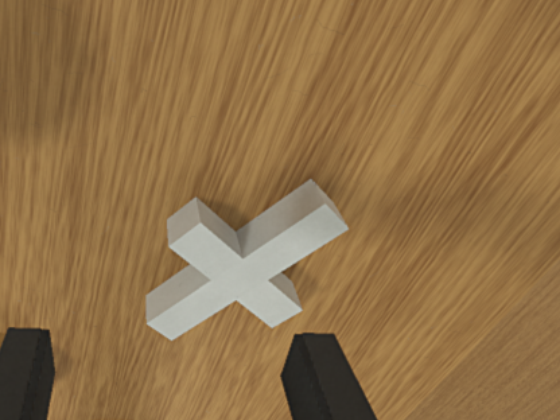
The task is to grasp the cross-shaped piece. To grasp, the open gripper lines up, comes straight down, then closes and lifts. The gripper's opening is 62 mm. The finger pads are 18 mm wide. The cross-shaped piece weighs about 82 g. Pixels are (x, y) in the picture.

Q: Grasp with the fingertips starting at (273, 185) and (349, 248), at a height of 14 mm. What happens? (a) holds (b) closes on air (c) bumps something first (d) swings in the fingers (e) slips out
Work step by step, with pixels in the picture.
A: Way in: clear.
The fingers overlap it by 9 mm from their tips.
Width at the pads: 22 mm
Once gripped, the pads press on it head-on.
Weight: about 82 g
Center of mass: (235, 265), 50 mm horizontally from the middle of where it's gripped
The pads can hold that.
Answer: a
